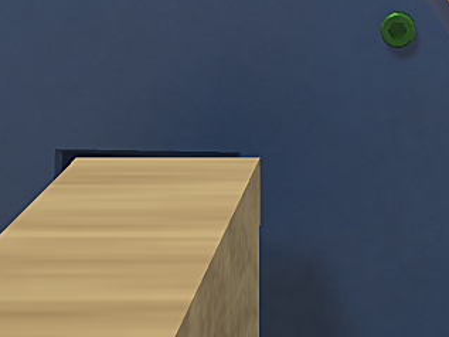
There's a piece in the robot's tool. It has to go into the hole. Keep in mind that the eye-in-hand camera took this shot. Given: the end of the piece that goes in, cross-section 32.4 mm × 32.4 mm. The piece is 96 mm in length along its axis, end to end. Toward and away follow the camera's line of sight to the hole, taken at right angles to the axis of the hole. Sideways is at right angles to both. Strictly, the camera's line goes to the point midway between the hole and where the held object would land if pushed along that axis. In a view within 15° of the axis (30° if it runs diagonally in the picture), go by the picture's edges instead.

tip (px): (167, 250)
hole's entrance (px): (145, 244)
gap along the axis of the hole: 17 mm
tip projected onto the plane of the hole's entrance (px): (195, 204)
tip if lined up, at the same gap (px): (112, 295)
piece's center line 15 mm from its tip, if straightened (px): (136, 302)
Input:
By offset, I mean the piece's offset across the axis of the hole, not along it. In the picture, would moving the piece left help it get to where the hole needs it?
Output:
Yes
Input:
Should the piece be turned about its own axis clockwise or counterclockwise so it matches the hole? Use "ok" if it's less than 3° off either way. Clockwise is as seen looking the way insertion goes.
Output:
ok
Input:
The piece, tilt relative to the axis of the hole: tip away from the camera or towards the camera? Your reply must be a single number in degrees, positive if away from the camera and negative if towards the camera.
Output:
-1
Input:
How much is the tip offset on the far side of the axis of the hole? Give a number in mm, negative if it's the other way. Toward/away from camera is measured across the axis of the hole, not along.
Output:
-12
